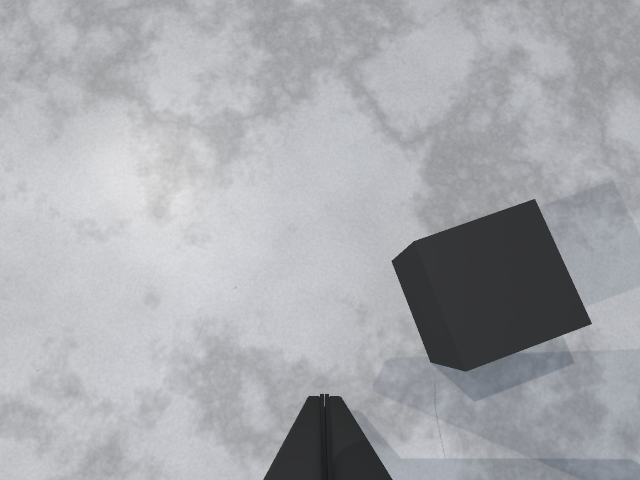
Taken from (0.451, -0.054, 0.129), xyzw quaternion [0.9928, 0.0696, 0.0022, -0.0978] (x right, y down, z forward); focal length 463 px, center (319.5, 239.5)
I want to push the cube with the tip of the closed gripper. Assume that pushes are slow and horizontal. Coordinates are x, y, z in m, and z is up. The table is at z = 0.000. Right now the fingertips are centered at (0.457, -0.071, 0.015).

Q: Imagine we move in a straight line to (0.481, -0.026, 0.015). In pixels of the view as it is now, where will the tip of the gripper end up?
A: (443, 236)

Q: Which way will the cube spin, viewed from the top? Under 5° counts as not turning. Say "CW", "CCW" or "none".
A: CW
